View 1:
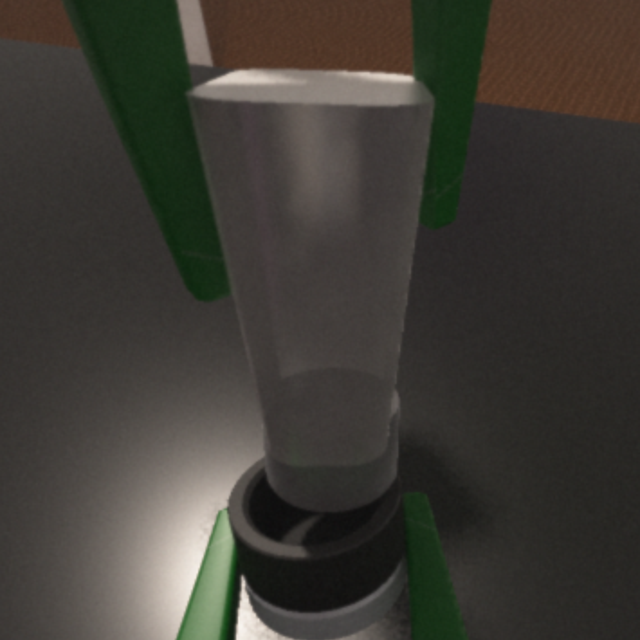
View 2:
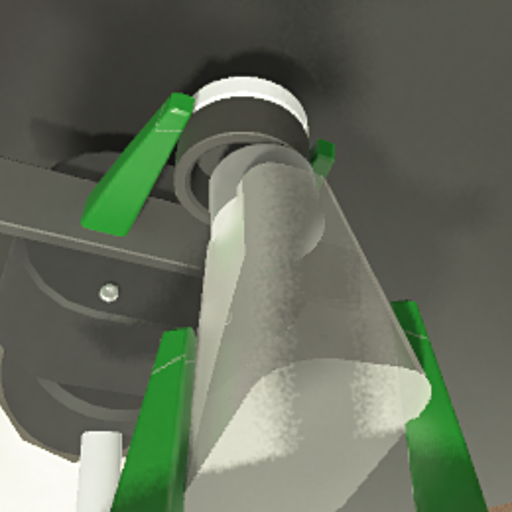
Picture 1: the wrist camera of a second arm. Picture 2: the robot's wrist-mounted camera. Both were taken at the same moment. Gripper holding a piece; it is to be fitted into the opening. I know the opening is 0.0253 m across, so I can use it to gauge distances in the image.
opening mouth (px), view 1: (315, 491)
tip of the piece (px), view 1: (333, 471)
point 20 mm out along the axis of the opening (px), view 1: (302, 405)
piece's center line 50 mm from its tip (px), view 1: (325, 217)
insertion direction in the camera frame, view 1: [0.03, 0.85, 0.52]
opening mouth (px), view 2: (243, 185)
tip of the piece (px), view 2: (262, 182)
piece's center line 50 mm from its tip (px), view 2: (287, 355)
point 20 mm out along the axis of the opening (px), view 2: (241, 247)
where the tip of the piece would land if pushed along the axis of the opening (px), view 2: (262, 179)
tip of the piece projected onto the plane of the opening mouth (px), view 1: (333, 477)

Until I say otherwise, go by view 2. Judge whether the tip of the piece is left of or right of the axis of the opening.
right

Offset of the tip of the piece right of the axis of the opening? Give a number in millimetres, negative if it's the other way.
4.4

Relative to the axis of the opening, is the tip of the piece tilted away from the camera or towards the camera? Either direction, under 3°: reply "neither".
neither

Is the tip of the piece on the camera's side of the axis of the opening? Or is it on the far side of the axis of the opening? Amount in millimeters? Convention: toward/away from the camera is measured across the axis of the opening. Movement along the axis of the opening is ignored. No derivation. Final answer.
camera's side, 2.2 mm

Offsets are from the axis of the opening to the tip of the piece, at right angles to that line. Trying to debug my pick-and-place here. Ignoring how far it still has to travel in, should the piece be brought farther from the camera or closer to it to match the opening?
Farther

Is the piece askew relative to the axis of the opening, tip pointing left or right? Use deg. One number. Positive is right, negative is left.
-5.5

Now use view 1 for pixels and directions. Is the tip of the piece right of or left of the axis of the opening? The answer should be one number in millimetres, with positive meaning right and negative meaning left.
3.8

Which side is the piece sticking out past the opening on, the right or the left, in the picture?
right

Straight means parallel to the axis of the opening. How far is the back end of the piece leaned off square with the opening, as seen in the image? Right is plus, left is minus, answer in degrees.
4.9°

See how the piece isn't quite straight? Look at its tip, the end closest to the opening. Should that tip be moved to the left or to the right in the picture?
Right
